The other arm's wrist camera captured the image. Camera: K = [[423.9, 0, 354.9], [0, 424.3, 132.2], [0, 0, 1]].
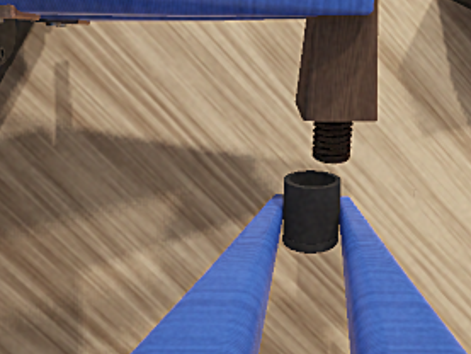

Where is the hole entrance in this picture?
(312, 178)
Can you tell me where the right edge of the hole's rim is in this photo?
(335, 179)
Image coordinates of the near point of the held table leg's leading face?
(330, 163)
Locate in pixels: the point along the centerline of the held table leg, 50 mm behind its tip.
(339, 30)
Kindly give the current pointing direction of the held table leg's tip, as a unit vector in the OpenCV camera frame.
[-0.08, 0.95, 0.31]
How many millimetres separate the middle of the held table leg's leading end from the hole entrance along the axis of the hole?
3.5 mm
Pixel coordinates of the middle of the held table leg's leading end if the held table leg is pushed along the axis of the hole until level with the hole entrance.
(330, 165)
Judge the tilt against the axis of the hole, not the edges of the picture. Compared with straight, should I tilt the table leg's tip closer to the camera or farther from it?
Closer to the camera.
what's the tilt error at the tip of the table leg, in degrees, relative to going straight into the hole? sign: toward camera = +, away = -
-6°
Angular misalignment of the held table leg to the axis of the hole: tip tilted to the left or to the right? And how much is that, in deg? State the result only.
left, 1°
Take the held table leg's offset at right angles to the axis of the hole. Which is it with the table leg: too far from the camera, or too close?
Too far from the camera, 18.3 mm.
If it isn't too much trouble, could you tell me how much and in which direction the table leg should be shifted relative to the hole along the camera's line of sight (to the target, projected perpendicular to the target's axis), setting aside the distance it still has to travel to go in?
18.3 mm toward the camera
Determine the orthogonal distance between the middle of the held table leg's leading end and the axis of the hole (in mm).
19.4 mm
